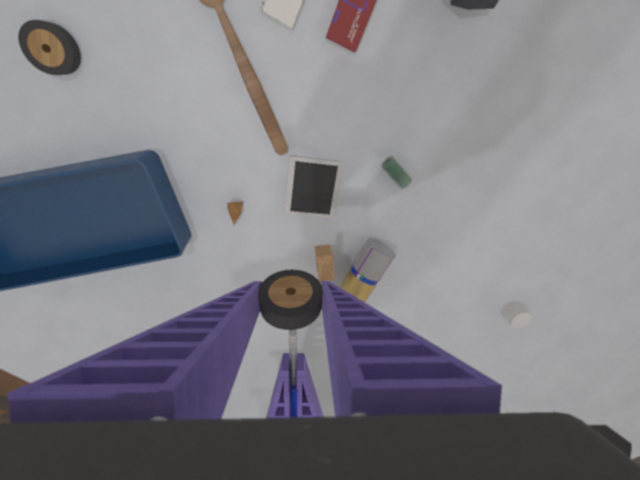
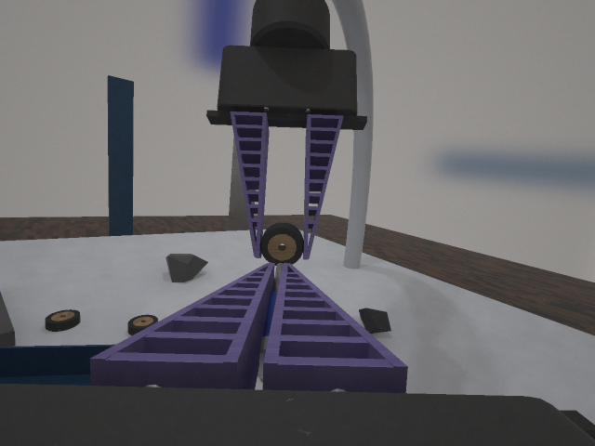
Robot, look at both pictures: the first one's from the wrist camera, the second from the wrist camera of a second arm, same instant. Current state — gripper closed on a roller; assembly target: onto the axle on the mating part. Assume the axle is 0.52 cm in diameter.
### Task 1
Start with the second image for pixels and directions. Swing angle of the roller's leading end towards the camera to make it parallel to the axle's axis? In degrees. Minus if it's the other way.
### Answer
5
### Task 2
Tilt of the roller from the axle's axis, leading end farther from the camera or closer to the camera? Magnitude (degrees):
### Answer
farther, 5°
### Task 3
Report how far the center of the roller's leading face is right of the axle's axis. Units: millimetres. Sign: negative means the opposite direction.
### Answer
-0.7
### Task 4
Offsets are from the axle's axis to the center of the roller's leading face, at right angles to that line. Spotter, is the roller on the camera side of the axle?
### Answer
Yes
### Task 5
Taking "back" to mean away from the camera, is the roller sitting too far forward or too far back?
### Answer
too far forward
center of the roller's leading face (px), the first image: (291, 305)
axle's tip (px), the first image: (292, 332)
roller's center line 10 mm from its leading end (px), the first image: (290, 292)
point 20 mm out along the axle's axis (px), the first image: (292, 307)
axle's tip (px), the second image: (280, 266)
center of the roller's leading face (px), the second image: (282, 247)
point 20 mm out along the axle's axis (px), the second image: (281, 256)
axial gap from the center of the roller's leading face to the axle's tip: 26.2 mm
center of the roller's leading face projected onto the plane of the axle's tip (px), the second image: (280, 259)
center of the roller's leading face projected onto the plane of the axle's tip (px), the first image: (292, 339)
